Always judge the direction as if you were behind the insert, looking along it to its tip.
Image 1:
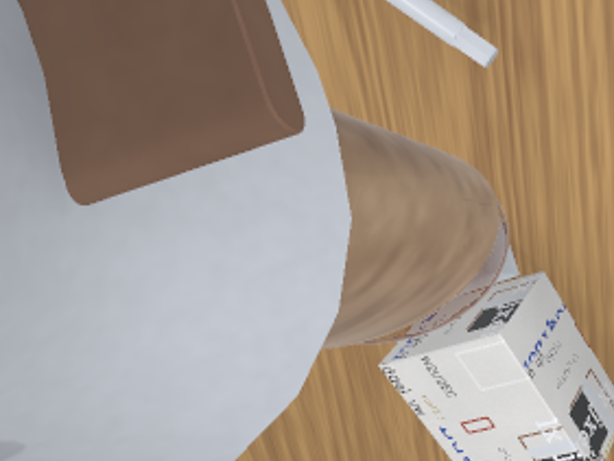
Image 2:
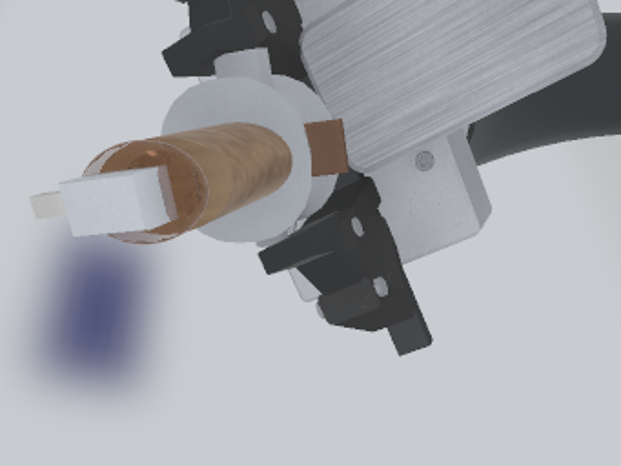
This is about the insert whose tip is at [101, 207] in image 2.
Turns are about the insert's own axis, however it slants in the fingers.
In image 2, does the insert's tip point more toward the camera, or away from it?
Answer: toward

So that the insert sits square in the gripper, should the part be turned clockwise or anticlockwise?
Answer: clockwise
